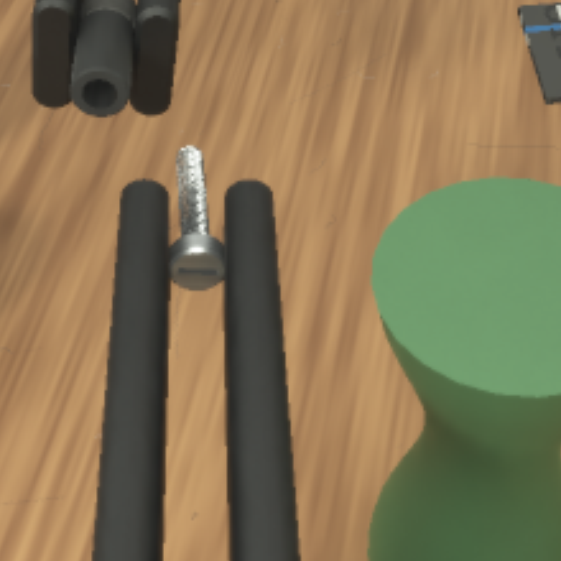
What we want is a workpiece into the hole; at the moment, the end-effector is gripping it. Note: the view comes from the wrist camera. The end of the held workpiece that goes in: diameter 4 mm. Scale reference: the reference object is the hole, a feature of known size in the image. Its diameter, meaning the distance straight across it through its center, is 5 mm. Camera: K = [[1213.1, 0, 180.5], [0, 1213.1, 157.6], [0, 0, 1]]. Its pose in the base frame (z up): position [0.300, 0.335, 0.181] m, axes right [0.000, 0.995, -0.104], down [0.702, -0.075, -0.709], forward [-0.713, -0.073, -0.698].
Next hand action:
Swing the workpiece's back end 2.8 degrees left, pivoting on its tip. Shift the workpiece 0.0133 m left and 0.0095 m closer to the camera. Then push it straight in.
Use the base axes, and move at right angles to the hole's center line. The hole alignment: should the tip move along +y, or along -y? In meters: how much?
0.0116 m -y
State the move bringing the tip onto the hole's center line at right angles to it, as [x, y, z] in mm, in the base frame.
[-1.3, -11.6, 11.5]
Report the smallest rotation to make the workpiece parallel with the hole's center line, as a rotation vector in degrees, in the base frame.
[0, 0, -3]
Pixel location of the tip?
(189, 156)
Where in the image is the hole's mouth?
(99, 94)
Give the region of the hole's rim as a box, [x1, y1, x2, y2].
[81, 79, 117, 108]
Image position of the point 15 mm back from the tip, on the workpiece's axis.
(194, 223)
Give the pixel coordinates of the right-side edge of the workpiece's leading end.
(202, 156)
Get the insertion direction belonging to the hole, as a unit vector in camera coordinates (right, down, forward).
[0.01, -0.62, 0.79]
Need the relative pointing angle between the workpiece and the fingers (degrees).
2.9
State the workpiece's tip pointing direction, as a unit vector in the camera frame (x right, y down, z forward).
[-0.04, -0.61, 0.79]
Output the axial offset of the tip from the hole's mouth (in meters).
0.0008
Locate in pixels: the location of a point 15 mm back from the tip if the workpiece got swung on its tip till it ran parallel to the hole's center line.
(188, 224)
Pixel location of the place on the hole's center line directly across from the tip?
(99, 97)
